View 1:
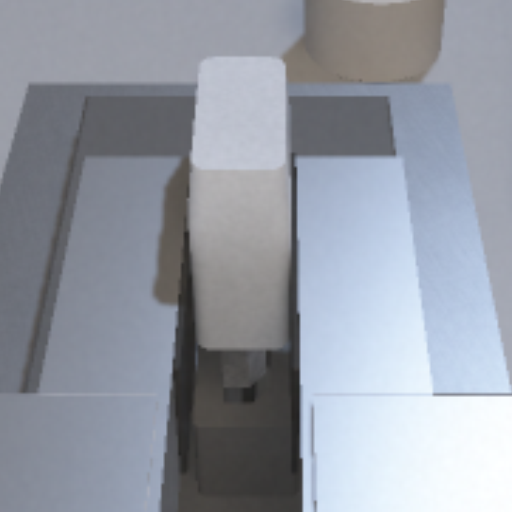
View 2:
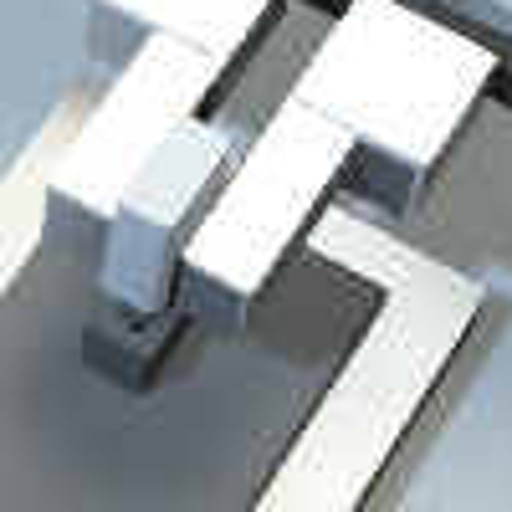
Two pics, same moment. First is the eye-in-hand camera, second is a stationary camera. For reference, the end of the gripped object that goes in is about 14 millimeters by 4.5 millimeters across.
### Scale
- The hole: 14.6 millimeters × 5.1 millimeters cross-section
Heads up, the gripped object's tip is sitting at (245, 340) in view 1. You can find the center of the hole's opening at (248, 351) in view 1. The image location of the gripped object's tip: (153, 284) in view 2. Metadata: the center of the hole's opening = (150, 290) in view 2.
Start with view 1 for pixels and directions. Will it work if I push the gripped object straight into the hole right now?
Yes. It's lined up and straight, so guide it straight in.
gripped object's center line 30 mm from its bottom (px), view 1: (240, 127)
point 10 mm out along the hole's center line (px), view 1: (246, 288)
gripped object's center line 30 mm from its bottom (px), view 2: (173, 178)
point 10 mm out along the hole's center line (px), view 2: (157, 256)
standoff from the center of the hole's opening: 1.9 mm
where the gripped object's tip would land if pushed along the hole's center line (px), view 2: (152, 291)
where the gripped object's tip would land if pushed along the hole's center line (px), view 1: (246, 351)
